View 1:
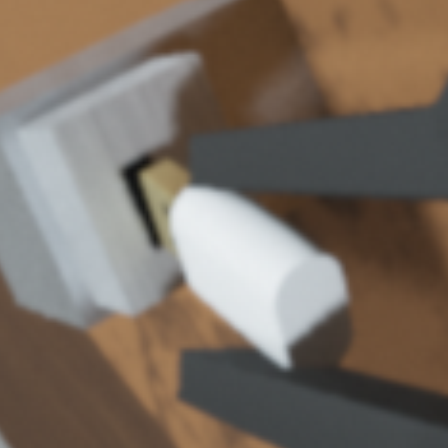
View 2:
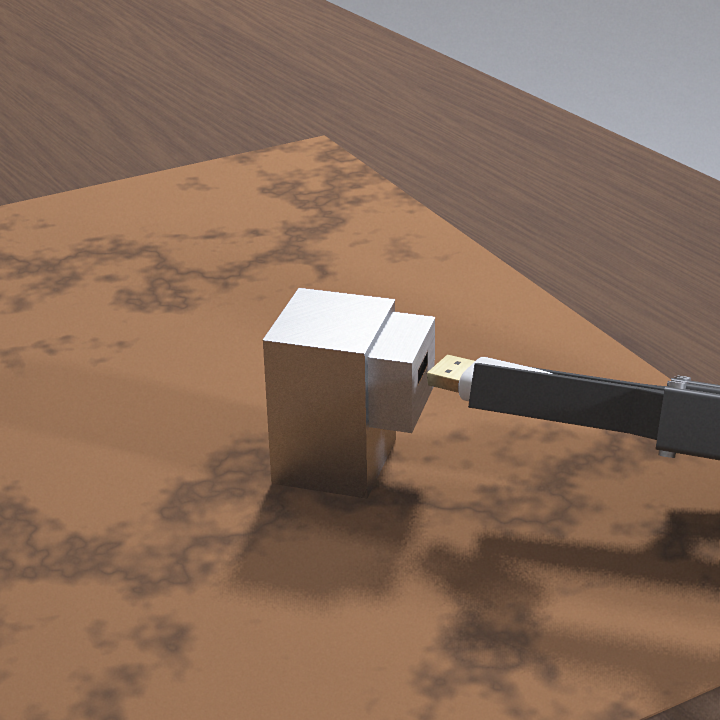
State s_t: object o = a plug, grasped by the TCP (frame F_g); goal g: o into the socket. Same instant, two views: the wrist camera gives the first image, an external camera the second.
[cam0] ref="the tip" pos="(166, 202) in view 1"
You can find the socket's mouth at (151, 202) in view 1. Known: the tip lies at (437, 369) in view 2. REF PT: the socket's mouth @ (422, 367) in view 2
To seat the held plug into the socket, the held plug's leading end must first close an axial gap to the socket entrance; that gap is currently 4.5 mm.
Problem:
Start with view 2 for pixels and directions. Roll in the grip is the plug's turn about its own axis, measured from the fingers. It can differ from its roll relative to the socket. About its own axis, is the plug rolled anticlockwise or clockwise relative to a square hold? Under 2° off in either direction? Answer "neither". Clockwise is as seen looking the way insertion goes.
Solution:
anticlockwise
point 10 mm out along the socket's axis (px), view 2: (455, 372)
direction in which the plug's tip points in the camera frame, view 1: [-0.33, -0.36, 0.87]
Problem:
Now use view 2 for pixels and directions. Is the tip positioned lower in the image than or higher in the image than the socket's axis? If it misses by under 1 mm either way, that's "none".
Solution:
none
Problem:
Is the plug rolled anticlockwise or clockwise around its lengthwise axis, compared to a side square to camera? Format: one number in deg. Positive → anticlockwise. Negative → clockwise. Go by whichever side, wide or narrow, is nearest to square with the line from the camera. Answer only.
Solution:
35
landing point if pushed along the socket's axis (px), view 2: (422, 367)
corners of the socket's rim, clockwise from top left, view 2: (427, 350), (427, 364), (417, 385), (417, 371)
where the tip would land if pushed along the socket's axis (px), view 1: (151, 201)
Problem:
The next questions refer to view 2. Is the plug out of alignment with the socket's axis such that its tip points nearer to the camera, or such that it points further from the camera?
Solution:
further
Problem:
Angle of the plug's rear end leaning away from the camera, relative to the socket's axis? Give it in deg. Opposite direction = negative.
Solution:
-18
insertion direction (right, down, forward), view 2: [-0.96, -0.13, 0.25]
